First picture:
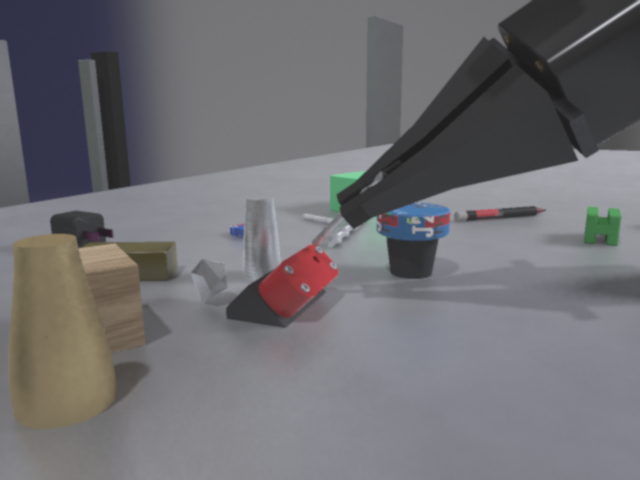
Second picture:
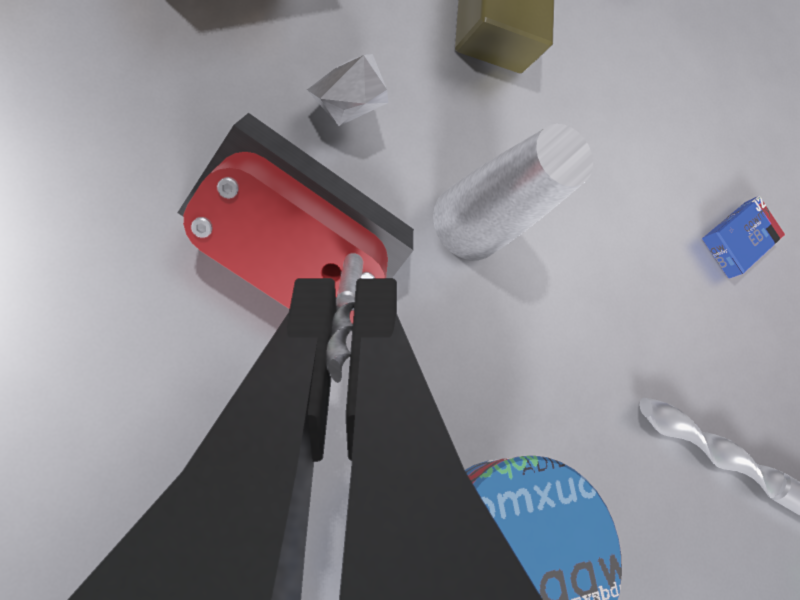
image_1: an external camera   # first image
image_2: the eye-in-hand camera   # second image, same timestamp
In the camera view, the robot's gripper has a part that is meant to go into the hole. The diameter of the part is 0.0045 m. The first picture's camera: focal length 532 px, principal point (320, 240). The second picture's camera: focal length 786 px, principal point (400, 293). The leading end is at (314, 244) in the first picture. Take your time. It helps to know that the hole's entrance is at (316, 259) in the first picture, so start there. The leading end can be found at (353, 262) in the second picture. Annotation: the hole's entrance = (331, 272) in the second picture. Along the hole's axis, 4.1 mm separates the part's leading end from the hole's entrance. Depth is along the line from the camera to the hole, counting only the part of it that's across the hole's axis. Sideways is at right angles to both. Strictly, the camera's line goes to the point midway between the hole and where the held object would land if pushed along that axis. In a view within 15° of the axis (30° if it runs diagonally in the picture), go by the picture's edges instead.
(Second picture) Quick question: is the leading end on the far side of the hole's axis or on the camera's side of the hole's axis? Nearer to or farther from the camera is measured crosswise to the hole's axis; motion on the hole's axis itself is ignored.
Camera's side

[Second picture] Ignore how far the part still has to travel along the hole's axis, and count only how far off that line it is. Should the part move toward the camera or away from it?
away
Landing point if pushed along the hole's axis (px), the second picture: (354, 256)
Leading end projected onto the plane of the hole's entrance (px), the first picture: (309, 249)
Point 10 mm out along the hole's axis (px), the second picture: (327, 288)
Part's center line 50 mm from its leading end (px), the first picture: (378, 179)

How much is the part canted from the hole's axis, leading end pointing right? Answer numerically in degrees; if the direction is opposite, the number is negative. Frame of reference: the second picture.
-1
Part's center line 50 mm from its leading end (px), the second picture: (337, 359)
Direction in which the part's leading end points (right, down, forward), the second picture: [0.00, -0.37, 0.93]

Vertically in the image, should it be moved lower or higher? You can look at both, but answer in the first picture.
Lower

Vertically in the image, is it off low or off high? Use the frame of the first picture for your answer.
High
